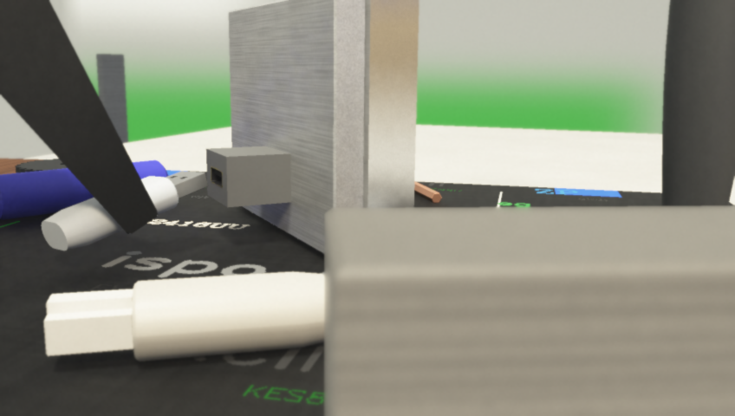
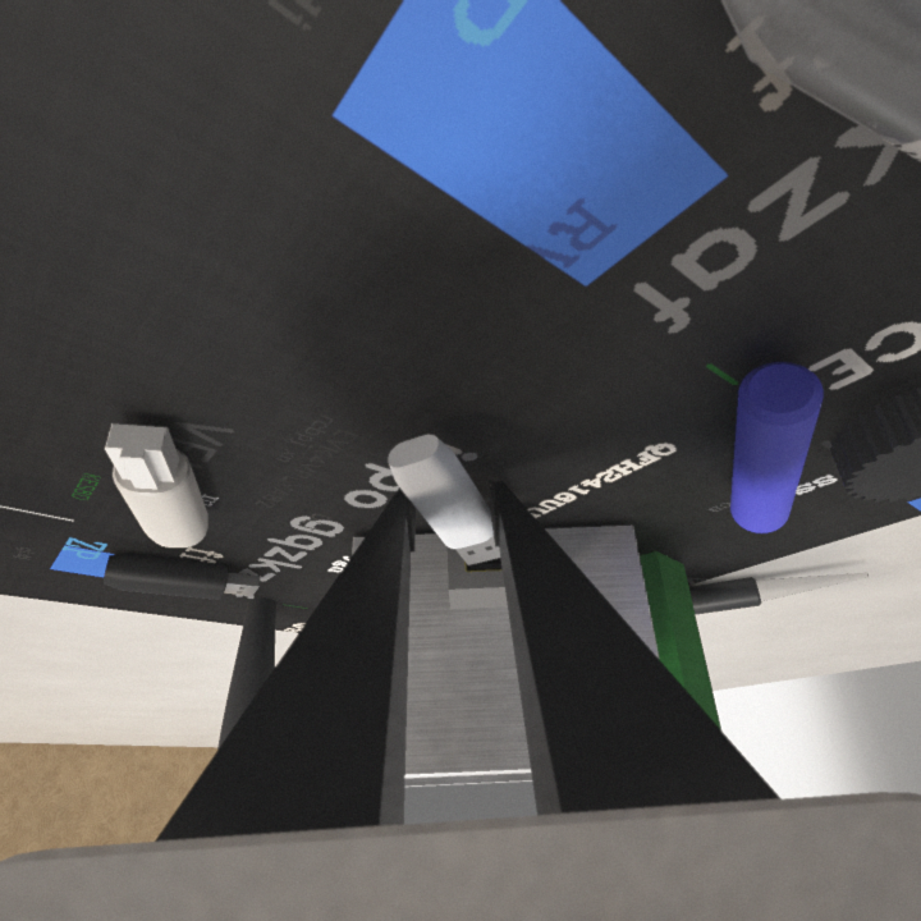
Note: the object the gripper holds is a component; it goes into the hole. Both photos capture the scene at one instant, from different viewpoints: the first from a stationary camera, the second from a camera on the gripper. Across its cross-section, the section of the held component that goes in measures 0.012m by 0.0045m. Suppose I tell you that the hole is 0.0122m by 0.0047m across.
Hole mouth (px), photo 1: (216,176)
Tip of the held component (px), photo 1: (195,178)
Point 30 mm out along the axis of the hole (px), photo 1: (115,182)
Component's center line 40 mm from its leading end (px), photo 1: (76,226)
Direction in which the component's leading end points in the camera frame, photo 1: [0.63, -0.35, 0.69]
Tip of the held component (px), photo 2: (487,554)
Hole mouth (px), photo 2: (486,562)
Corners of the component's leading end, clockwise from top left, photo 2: (467,552), (506,542), (507,556), (467,565)
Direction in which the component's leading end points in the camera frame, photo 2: [0.40, 0.62, 0.68]
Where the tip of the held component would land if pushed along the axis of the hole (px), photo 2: (486,562)
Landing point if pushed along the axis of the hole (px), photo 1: (216,177)
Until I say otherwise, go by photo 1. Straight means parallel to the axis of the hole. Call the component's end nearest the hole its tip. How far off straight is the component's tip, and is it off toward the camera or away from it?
20.5°, away from the camera
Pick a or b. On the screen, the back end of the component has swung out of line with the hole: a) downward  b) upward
a
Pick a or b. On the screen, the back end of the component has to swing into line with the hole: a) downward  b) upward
b
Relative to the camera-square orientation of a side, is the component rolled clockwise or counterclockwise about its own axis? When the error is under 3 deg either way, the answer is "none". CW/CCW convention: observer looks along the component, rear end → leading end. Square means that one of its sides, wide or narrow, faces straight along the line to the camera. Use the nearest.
Clockwise
